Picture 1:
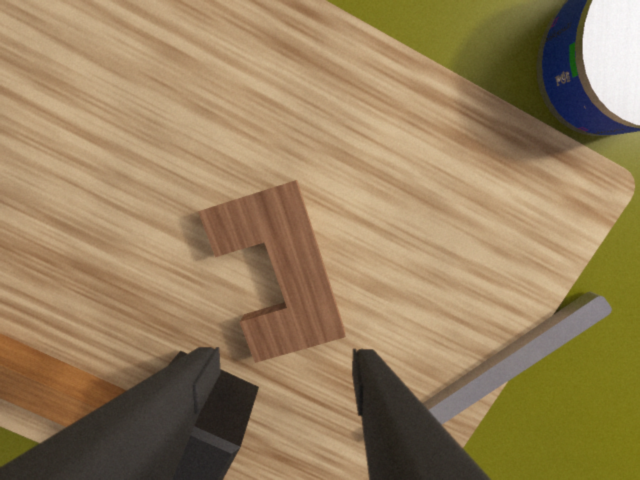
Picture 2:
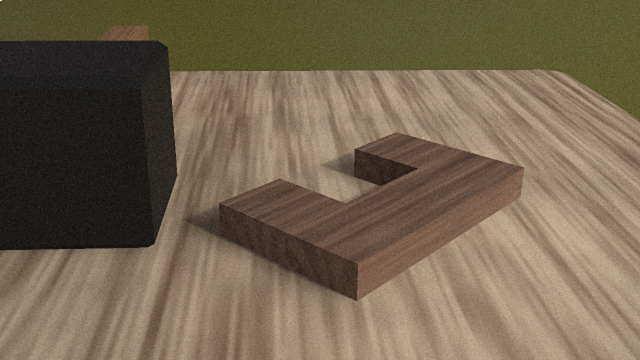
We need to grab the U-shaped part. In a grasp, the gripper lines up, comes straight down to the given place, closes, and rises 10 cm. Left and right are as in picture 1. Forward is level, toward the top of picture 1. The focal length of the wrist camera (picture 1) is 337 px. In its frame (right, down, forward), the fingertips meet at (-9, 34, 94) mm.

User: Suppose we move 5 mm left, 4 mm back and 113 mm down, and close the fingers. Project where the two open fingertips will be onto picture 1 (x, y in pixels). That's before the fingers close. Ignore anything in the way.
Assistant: (268, 268) and (328, 269)

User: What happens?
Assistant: It's held firmly, and lifts cleanly.

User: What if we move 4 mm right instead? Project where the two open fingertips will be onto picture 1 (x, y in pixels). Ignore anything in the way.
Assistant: (235, 360) and (367, 361)

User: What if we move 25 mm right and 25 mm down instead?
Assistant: (310, 322) and (416, 324)

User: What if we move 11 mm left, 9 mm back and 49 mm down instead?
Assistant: (229, 319) and (316, 320)

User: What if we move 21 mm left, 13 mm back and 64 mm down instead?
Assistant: (217, 314) and (295, 315)

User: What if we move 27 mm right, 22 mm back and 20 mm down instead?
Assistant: (317, 388) and (423, 389)

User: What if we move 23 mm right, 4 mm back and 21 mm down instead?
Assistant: (305, 338) and (412, 339)

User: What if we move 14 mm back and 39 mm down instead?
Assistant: (251, 341) and (343, 342)
